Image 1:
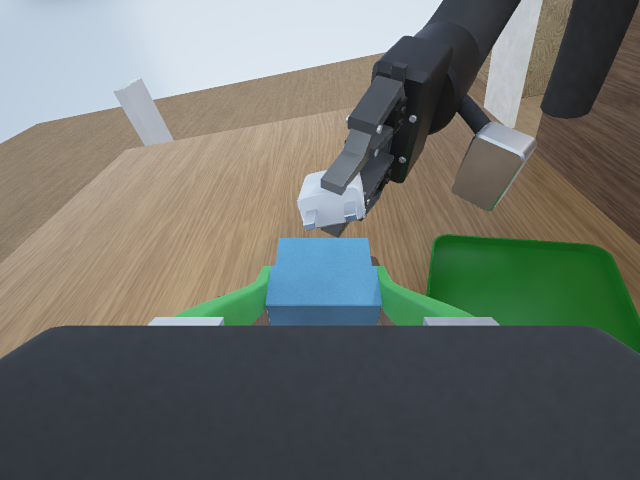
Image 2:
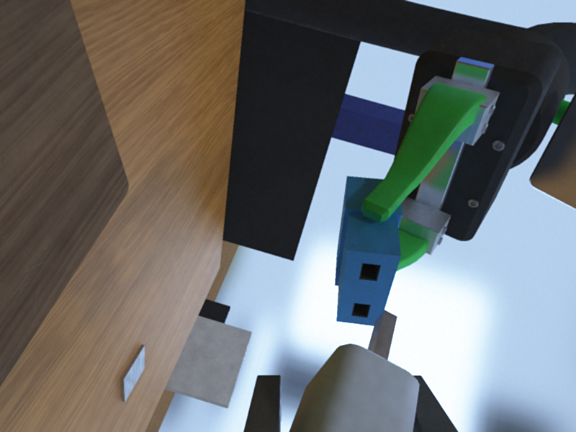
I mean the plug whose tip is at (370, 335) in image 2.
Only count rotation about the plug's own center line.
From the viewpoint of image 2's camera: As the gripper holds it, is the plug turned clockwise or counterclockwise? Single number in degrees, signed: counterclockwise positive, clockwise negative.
-17
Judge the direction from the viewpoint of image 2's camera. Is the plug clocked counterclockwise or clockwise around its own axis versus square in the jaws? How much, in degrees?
17 degrees clockwise
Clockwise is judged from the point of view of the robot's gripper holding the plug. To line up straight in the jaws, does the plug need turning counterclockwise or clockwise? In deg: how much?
17 degrees counterclockwise
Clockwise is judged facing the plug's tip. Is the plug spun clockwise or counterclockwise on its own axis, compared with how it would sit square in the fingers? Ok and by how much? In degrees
17 degrees counterclockwise
